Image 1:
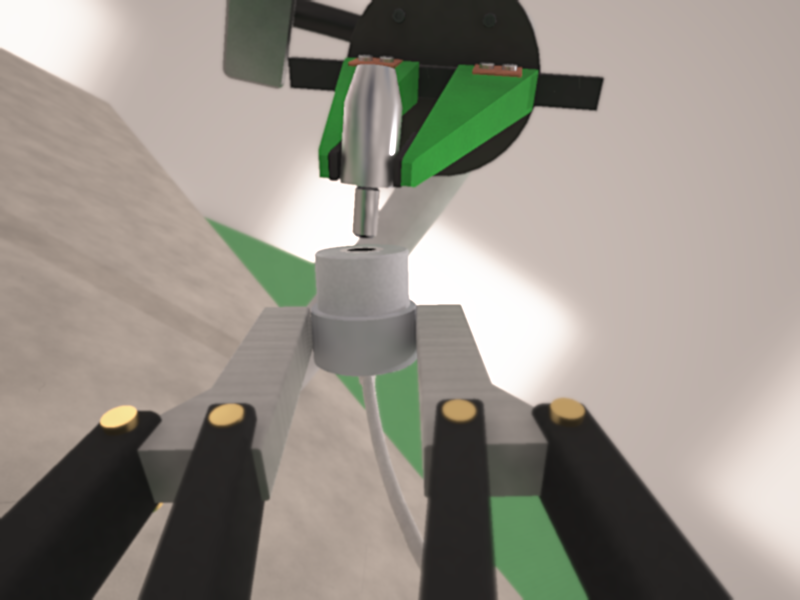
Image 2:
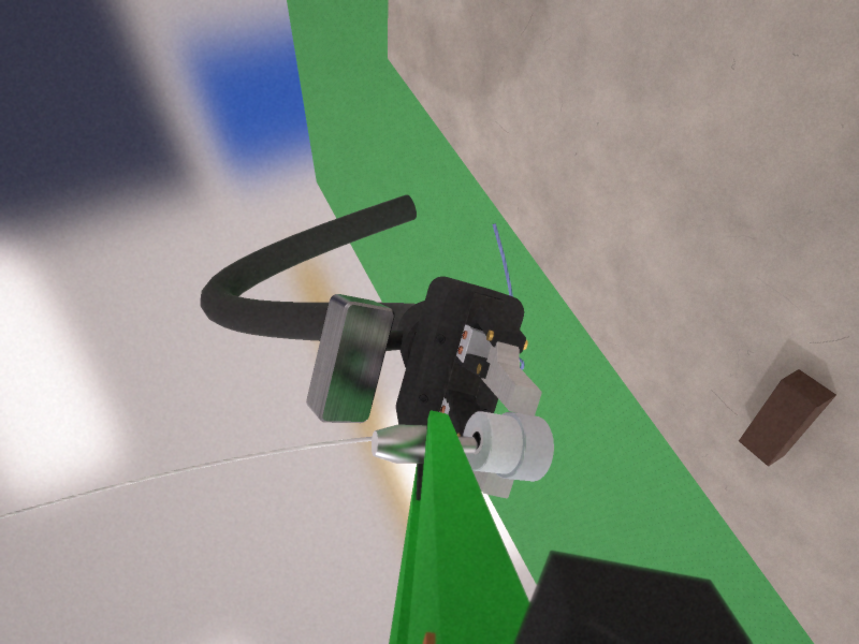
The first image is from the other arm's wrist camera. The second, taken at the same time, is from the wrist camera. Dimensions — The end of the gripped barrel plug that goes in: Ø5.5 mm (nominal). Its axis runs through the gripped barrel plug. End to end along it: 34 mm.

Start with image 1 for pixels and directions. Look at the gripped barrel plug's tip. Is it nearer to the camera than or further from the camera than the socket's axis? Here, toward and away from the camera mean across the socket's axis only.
further
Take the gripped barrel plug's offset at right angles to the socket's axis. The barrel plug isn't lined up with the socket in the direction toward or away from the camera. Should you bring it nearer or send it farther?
Nearer
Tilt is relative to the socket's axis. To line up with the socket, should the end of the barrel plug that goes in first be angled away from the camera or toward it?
toward
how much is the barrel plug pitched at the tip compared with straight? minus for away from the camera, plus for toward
-2°
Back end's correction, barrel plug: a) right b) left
b
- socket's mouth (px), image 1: (361, 249)
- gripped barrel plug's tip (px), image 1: (364, 237)
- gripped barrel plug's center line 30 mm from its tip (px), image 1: (374, 90)
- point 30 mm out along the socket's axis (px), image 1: (355, 99)
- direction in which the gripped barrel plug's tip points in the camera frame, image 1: [-0.09, 0.97, 0.24]
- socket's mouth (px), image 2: (476, 440)
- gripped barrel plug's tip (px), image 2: (474, 445)
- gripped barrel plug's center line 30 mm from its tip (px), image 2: (387, 443)
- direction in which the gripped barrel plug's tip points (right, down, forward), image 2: [0.93, 0.10, 0.36]
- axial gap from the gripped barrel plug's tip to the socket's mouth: 2.3 mm
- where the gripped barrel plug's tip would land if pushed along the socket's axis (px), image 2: (480, 445)
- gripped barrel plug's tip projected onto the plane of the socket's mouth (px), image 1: (364, 247)
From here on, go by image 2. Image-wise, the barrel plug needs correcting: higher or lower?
Higher
